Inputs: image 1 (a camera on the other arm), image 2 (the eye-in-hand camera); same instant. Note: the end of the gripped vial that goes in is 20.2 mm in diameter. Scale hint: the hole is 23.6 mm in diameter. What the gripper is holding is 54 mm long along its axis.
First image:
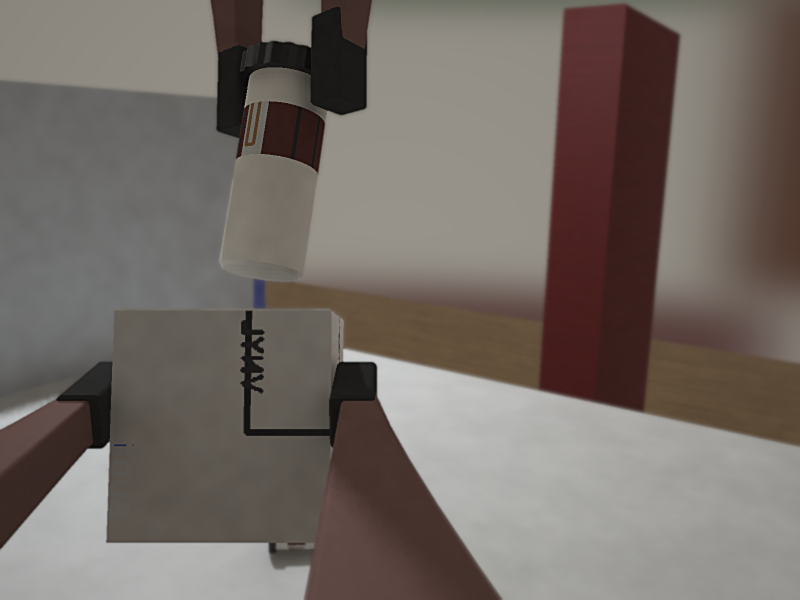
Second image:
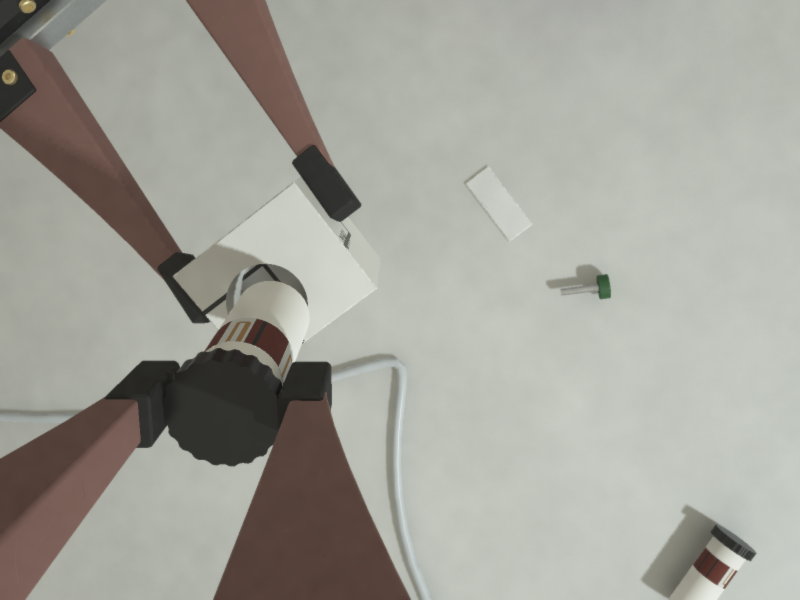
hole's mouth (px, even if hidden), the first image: [269, 315]
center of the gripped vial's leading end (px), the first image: [260, 273]
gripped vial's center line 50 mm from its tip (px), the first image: [290, 79]
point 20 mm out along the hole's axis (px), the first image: [270, 231]
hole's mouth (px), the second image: [266, 303]
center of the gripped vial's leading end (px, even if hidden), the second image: [273, 314]
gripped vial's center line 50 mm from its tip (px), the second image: [226, 406]
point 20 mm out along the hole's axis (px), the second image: [254, 322]
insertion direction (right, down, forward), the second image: [0.00, -0.23, 0.97]
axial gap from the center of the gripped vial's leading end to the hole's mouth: 10.1 mm
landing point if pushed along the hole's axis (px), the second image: [279, 304]
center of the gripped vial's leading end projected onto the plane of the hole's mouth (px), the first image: [260, 315]
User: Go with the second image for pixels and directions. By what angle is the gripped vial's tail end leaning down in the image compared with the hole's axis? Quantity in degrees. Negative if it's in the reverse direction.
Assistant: 8
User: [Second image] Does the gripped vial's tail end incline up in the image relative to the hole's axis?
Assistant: no
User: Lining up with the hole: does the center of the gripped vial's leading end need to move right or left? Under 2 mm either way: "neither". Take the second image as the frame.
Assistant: left
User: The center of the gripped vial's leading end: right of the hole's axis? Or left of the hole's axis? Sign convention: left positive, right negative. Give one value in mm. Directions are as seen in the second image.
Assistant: -3.5
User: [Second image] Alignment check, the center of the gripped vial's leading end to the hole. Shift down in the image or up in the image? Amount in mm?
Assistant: up, 0.3 mm
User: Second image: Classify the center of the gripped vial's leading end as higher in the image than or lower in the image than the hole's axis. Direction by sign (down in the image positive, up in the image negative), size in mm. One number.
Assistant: 0.3
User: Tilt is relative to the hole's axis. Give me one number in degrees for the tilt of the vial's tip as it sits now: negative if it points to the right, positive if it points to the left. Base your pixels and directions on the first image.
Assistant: +8°
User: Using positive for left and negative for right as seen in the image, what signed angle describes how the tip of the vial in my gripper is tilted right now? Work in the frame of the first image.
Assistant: 8°
